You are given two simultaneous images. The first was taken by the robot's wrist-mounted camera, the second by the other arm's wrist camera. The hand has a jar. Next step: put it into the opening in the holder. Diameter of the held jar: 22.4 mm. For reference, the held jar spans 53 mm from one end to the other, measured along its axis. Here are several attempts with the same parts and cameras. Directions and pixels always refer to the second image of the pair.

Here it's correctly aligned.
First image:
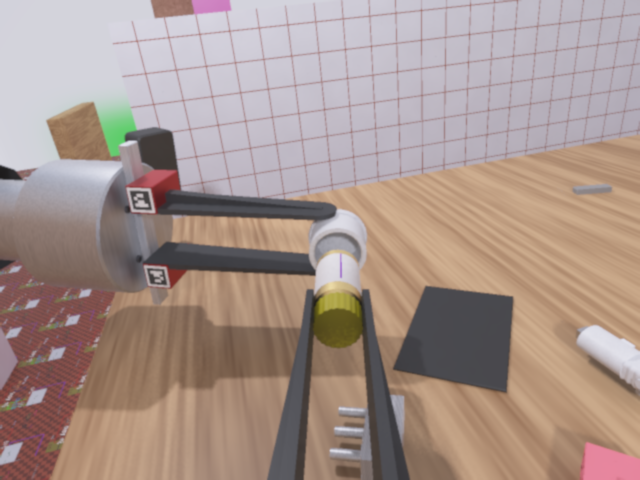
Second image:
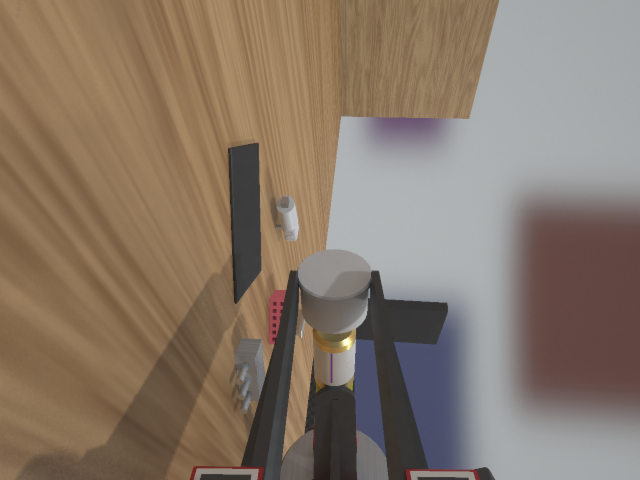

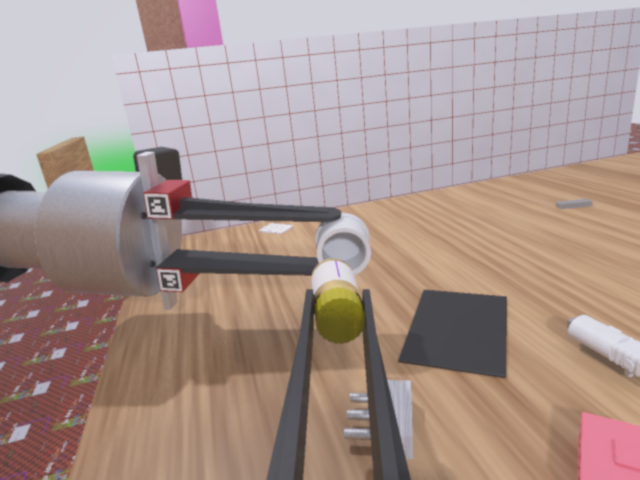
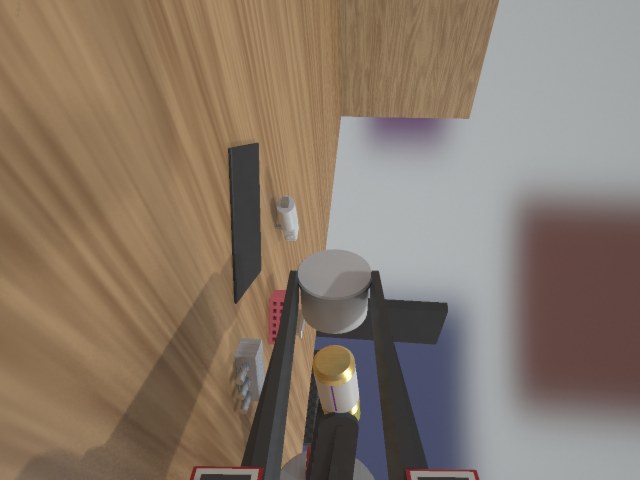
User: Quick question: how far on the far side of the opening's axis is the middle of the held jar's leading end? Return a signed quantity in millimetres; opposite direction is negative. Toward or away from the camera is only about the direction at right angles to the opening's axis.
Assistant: -8

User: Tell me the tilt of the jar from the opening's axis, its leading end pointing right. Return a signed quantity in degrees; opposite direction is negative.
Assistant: -6

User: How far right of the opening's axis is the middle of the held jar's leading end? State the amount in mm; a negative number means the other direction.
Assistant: -1

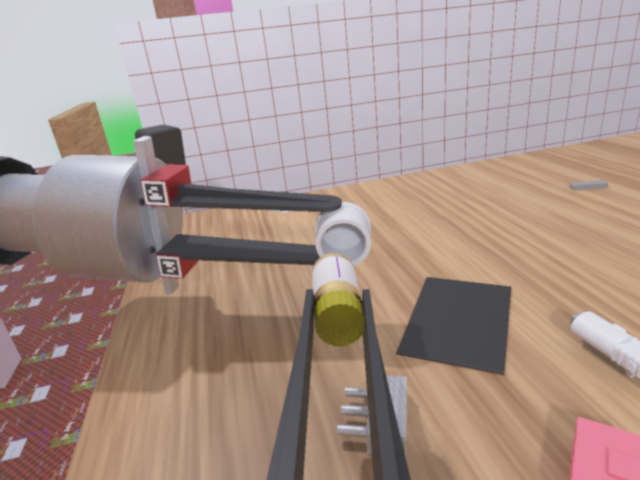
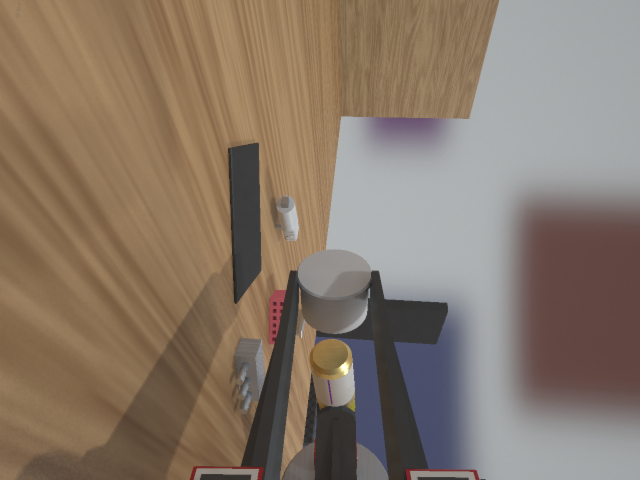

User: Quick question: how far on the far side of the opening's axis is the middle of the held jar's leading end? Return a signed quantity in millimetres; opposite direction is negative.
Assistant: -6

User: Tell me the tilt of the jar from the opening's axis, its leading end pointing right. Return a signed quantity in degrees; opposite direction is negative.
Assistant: -4

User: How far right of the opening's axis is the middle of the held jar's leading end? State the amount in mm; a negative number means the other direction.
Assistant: -2

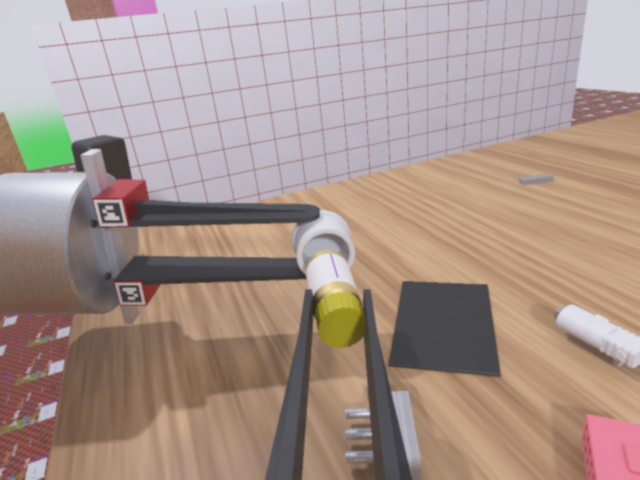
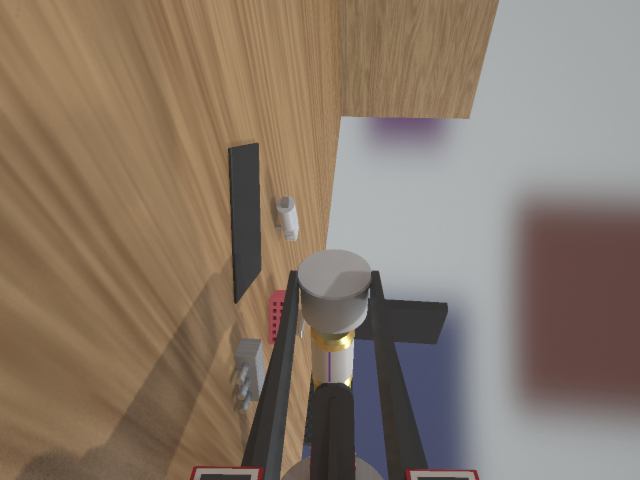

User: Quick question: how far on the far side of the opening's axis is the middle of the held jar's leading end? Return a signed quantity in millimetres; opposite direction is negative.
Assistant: -1

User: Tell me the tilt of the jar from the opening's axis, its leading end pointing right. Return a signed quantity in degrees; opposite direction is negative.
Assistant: 0

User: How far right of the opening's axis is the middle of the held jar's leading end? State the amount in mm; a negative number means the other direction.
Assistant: -1

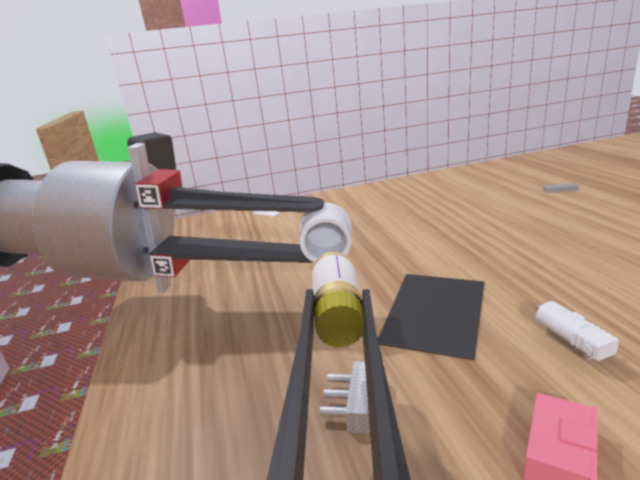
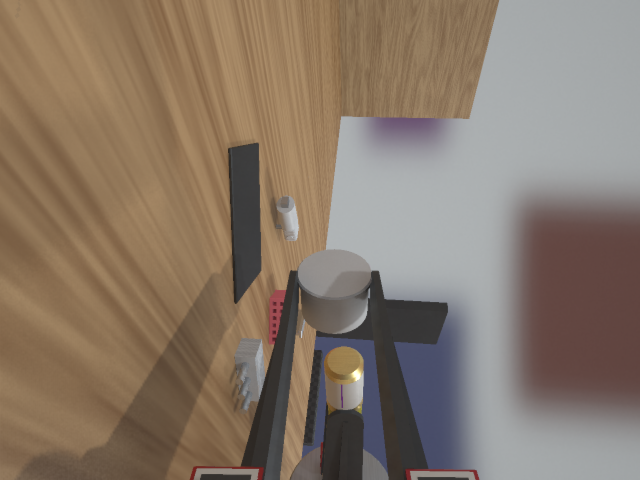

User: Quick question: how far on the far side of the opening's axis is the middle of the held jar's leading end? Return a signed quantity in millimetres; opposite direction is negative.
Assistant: 4

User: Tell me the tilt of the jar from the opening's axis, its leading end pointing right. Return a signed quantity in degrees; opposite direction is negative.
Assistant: -2

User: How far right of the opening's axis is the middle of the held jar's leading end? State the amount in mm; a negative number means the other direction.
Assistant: 5
